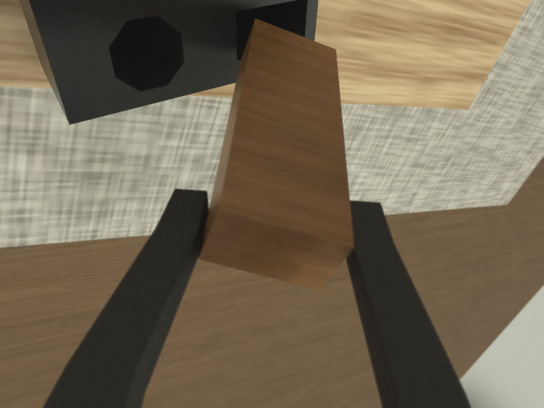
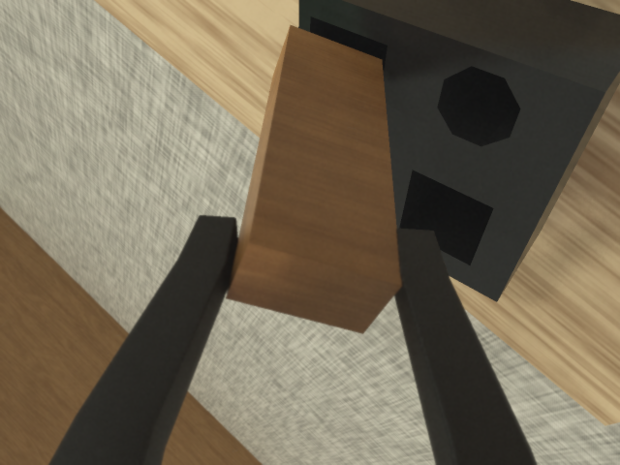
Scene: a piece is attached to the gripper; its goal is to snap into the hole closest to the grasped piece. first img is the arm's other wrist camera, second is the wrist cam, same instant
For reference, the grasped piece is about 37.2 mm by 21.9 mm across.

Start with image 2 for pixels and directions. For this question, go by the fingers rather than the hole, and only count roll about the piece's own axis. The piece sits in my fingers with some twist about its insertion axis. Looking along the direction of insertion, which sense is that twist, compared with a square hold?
Clockwise
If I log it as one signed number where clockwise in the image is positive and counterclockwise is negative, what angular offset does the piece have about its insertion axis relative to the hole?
17.7°
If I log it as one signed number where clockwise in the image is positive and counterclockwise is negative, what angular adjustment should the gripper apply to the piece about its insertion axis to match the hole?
-17.7°
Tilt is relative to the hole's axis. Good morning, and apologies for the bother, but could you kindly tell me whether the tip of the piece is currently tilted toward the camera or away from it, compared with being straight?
Away
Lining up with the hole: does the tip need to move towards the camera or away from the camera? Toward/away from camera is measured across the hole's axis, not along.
away
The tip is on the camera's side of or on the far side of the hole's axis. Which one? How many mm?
6 mm to the camera's side
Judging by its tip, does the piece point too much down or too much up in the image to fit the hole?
up
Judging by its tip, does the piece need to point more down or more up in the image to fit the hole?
down
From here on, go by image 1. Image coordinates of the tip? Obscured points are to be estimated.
x=287, y=56
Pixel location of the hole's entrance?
x=272, y=29
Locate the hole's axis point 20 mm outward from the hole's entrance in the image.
x=295, y=45
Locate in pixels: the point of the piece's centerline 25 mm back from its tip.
x=285, y=86
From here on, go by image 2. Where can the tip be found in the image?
x=326, y=67
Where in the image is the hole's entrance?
x=345, y=55
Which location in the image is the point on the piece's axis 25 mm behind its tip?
x=324, y=101
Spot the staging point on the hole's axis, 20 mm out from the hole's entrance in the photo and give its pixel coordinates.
x=317, y=76
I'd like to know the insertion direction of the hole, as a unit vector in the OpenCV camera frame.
[0.60, -0.59, 0.54]
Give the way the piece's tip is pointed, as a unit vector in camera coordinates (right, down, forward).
[0.06, -0.71, 0.70]
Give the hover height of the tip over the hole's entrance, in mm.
19
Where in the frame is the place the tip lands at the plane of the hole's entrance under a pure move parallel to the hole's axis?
x=353, y=48
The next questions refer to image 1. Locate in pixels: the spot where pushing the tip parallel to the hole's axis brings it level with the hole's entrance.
x=265, y=40
